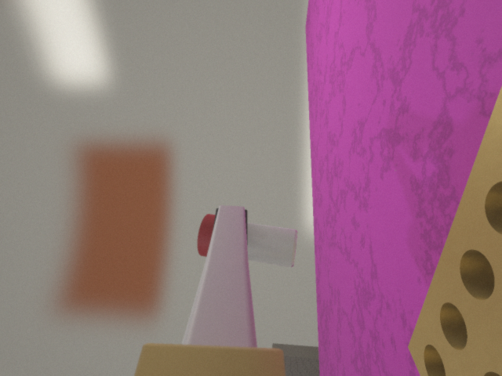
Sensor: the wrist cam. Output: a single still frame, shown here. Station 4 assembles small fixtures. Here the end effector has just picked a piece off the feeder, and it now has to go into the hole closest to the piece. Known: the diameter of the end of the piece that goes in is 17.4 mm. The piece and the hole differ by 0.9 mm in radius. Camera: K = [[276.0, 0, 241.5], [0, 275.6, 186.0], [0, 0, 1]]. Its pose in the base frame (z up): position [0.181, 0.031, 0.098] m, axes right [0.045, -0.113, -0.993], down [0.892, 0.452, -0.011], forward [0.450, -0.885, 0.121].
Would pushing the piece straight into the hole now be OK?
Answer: Not yet. Swing the piece's back end 7° down in the image and 5° closer to the camera, pivoting on its tip. Shift the piece 7.4 mm down in the image and 7.3 mm closer to the camera. Then guide it straight in.
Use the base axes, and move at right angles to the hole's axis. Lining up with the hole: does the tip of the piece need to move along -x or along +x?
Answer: +x
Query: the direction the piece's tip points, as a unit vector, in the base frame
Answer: [0.03, 0.14, -0.99]
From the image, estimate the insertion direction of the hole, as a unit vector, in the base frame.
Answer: [0.00, 0.00, -1.00]
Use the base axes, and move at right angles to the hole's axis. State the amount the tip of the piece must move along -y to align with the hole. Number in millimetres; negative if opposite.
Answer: -10.4
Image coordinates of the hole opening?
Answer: (475, 274)
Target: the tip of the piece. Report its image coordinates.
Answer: (295, 248)
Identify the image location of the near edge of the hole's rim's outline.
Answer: (494, 275)
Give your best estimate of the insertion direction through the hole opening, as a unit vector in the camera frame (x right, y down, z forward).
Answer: [0.99, 0.01, -0.12]
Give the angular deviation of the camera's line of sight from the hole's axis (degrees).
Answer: 58°
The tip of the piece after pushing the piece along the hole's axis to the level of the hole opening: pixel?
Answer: (461, 255)
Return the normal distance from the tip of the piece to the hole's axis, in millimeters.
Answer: 10.4 mm
